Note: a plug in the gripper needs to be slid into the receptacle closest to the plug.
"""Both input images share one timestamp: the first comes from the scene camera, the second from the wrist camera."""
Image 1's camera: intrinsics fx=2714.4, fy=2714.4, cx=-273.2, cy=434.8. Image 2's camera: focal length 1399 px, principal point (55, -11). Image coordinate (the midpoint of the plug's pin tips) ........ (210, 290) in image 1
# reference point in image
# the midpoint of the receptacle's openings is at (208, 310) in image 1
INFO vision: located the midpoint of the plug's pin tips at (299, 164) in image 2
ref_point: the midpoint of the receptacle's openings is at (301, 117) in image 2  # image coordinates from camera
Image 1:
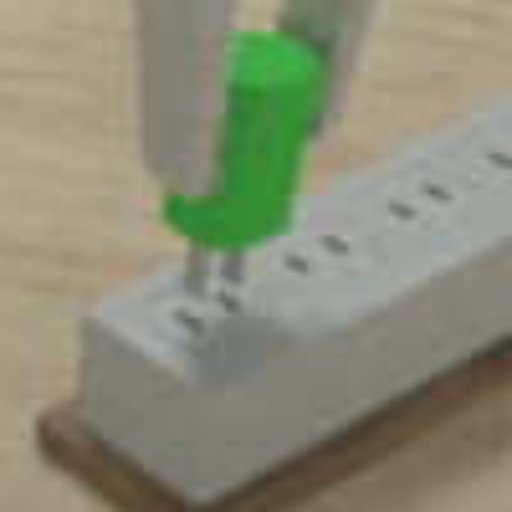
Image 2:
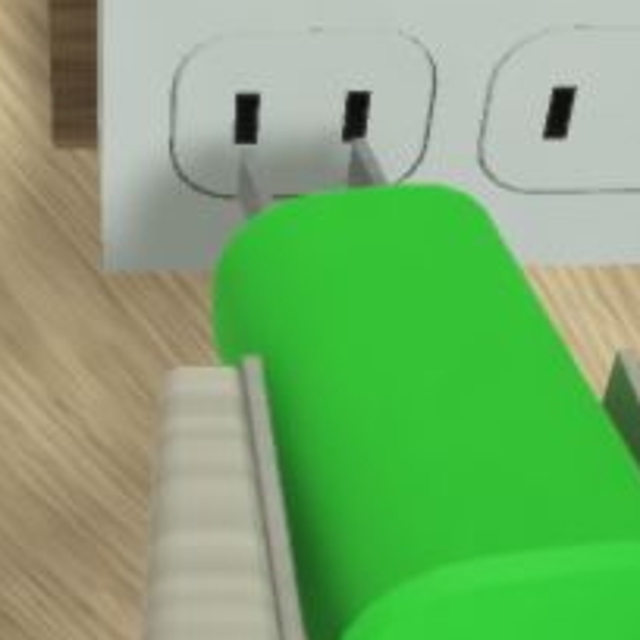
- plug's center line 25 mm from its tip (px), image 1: (228, 197)
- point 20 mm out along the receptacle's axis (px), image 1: (215, 241)
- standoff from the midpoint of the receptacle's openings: 0.0072 m
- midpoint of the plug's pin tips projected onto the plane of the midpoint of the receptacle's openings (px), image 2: (290, 124)
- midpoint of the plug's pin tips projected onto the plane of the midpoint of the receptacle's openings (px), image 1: (207, 314)
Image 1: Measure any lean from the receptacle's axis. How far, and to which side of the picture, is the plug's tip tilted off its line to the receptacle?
5° to the left
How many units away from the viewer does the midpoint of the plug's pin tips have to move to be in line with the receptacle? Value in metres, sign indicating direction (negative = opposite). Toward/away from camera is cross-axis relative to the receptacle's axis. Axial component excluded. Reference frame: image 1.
+0.0015
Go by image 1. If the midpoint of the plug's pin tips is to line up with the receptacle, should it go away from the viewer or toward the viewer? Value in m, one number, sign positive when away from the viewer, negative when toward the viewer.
+0.0015
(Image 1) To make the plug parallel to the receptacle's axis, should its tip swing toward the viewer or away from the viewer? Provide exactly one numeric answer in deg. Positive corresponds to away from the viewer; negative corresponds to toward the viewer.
+6
